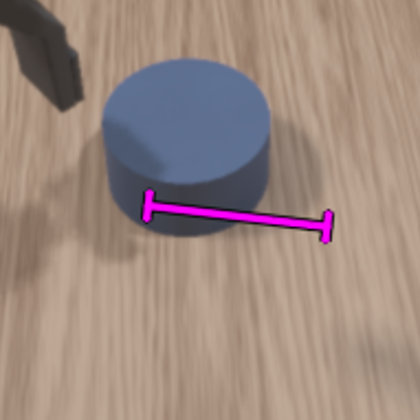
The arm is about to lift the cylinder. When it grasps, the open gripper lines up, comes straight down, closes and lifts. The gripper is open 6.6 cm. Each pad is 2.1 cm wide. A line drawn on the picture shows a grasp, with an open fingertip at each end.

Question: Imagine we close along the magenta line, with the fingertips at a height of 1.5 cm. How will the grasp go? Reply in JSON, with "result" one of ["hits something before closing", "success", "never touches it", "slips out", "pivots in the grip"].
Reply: {"result": "hits something before closing"}
